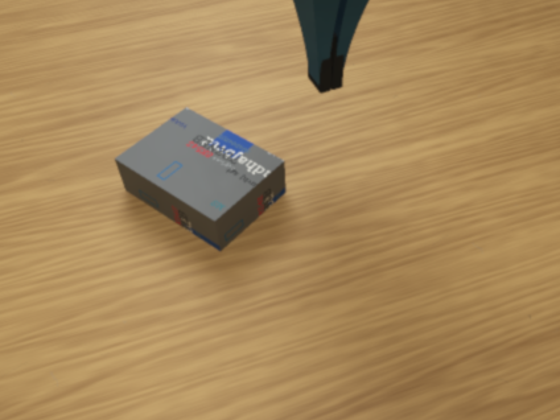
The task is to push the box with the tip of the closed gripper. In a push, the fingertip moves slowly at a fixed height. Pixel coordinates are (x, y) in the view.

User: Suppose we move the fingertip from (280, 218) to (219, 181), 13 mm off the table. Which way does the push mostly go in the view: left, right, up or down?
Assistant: left

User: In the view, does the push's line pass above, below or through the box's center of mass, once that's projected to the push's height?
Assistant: Through it

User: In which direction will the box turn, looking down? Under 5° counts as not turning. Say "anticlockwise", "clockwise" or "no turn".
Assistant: no turn
